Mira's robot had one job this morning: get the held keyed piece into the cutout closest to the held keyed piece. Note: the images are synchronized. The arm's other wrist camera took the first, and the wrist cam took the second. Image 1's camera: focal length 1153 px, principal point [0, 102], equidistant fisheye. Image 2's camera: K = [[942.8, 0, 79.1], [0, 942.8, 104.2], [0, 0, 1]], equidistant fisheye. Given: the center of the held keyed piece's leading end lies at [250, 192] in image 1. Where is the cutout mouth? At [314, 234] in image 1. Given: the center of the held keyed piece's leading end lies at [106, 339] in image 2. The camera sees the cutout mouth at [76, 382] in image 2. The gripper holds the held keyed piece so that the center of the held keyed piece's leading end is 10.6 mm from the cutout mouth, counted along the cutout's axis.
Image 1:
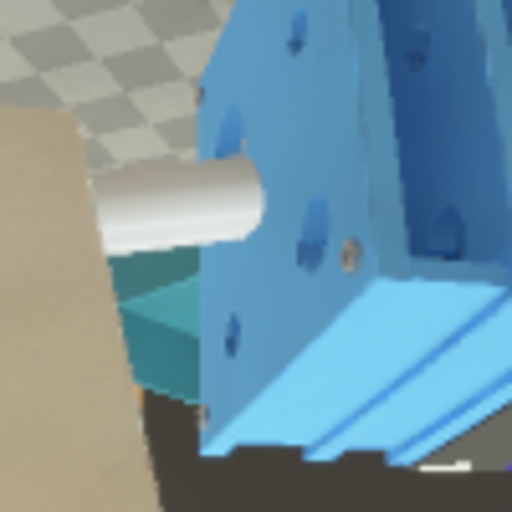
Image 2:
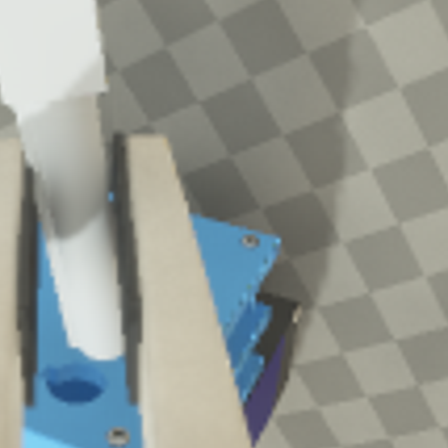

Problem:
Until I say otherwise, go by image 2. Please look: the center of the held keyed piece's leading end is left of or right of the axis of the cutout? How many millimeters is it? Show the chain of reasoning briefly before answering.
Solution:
Tip at [106, 339], cutout at [76, 382]
Gap along the axis ≈ 10.6 mm
Pushed straight in, it lands at [105, 381]
Its miss has a component of 29.2 px right
Scale that way ≈ 5.39 px/mm
Offset = 29.2 / 5.39 = 5.4 mm
=> right, 5.4 mm
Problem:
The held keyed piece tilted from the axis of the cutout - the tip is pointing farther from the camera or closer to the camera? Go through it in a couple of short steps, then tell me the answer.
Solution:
If it were straight, the held keyed piece would be seen about 49° from end-on
It's seen about 39° from end-on
Its tail end leans 49 - 39 = 10° closer to the camera, so its tip points farther from the camera
=> farther
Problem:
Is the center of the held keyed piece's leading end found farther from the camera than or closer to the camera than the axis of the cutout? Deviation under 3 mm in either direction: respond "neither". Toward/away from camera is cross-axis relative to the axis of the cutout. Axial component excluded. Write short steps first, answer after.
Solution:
Image 2: tip at [106, 339], cutout at [76, 382]
Image 1: tip at [250, 192], cutout at [314, 234]
Let g be the gap along the axis, d the offset away from image 2's camera, and s the offset to the right in image 2
s ≈ 5.4 mm
In image 2 it looks 7.8 mm out along the axis: 0.72 g + 0.7 d - 0.01 s = 7.8
In image 1 it looks 9.1 mm out along the axis: 0.94 g + 0.27 d - 0.19 s = 9.1
Solving: g = 10.7 mm, d = 0.2 mm
=> neither
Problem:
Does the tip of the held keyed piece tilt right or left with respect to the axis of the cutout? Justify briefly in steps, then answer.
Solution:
Tip at [106, 339]
50 mm back along its center line: [65, 123]
If it were straight, that would be at [109, 87]
The difference has a component of 43.9 px left
At about 6.81 px/mm, that's 43.9 / 6.81 = 6.4 mm
Its tail end leans asin(6.4 / 50) = 7° that way, so its tip points right
=> right
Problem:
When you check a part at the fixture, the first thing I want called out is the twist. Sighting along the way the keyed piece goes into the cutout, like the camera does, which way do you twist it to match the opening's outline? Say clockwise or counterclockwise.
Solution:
clockwise
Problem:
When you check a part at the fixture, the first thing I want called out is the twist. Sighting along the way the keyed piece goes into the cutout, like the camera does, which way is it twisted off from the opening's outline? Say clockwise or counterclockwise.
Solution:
counterclockwise
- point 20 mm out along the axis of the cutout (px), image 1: [173, 219]
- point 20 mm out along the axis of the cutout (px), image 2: [75, 300]
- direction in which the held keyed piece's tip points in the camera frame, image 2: [0.14, 0.79, 0.60]
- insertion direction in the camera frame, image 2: [0.01, 0.89, 0.46]
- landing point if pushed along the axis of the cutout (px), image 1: [325, 200]
